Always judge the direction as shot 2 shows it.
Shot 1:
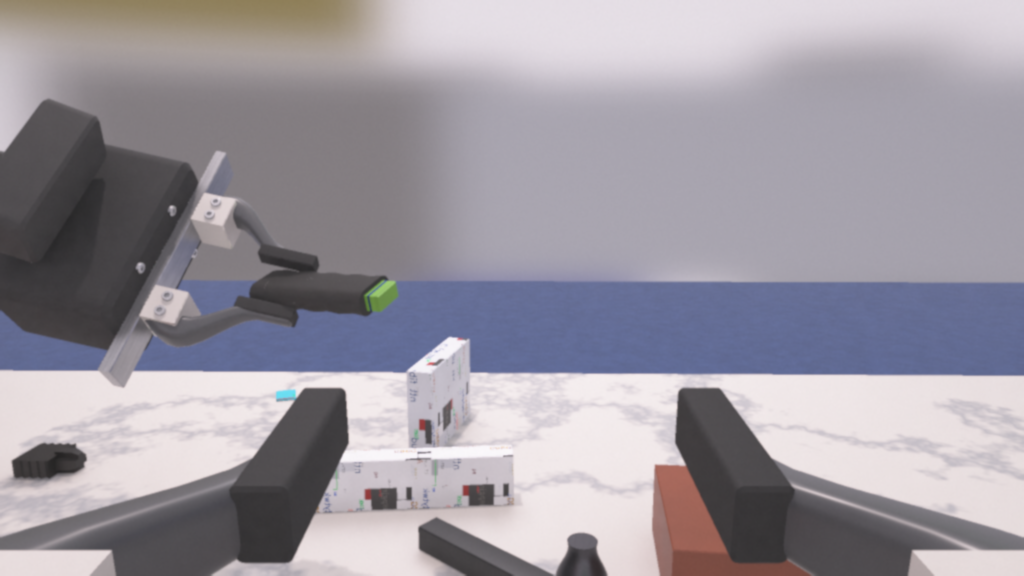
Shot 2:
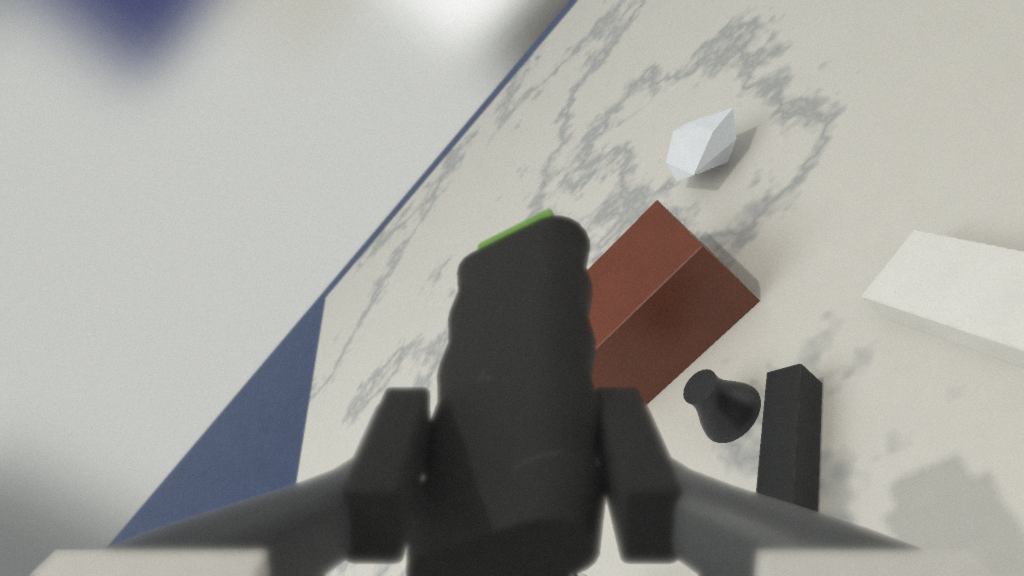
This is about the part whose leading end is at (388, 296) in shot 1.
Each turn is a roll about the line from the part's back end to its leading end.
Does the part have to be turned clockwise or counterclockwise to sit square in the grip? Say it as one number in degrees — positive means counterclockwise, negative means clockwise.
-32

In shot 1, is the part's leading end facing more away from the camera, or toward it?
toward

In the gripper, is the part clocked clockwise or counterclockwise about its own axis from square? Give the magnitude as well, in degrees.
32° counterclockwise
